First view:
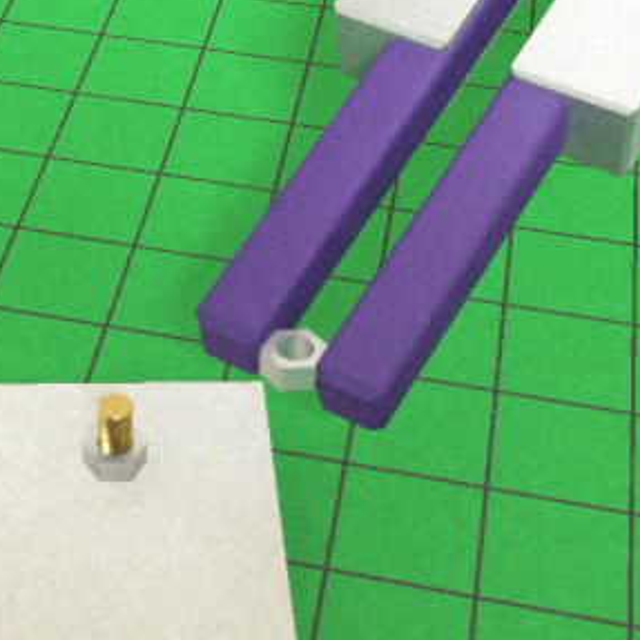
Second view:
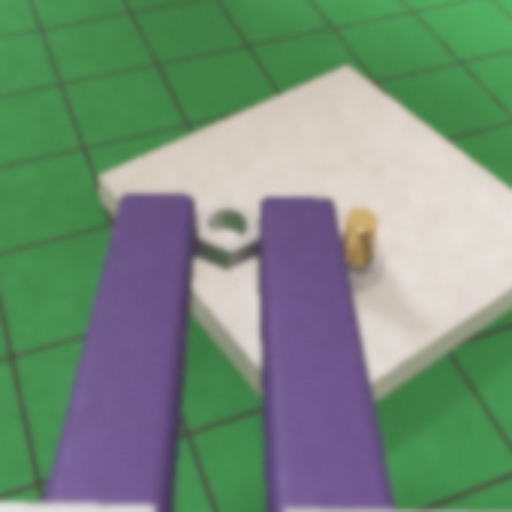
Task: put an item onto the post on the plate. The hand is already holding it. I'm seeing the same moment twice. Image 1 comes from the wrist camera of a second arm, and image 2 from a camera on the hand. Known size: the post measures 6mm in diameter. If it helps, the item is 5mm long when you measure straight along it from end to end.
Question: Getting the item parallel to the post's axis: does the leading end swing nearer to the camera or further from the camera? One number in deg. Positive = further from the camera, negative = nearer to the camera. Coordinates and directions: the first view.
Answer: 4
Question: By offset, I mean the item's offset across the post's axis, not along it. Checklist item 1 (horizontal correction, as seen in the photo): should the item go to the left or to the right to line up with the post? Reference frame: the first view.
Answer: Left
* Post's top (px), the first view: (115,404)
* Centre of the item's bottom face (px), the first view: (293,372)
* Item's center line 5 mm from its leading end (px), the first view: (295,348)
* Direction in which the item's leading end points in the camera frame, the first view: [0.03, 0.78, 0.63]
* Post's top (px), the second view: (362,218)
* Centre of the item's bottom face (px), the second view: (225,244)
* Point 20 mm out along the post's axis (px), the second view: (374,134)
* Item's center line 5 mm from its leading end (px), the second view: (228,224)
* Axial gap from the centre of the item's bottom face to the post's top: 9 mm
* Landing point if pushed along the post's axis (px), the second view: (224,282)
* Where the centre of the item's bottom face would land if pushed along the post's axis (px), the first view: (289,412)
